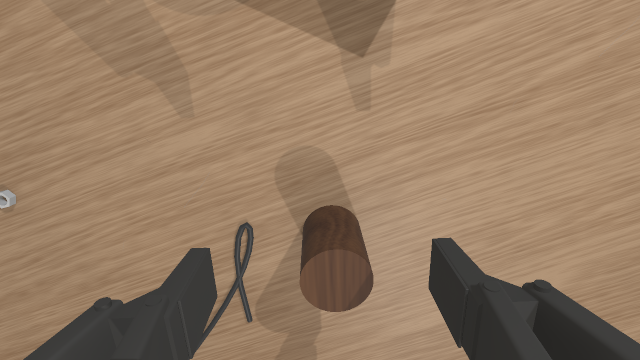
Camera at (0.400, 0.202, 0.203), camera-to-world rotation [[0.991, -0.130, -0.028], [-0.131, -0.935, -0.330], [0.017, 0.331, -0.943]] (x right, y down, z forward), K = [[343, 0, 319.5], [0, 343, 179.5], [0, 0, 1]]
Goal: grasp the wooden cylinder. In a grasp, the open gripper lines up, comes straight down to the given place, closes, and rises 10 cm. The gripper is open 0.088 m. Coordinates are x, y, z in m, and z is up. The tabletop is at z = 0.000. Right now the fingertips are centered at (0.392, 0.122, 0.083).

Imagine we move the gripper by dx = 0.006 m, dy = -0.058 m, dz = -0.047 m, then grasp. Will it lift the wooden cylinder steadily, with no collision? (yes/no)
no

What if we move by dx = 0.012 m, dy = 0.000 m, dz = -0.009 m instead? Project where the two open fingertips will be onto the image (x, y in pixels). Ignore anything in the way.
(246, 256) and (450, 248)

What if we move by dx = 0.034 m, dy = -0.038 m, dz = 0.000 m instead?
(309, 336) and (508, 328)

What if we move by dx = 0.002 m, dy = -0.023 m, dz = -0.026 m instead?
(243, 280) and (418, 273)
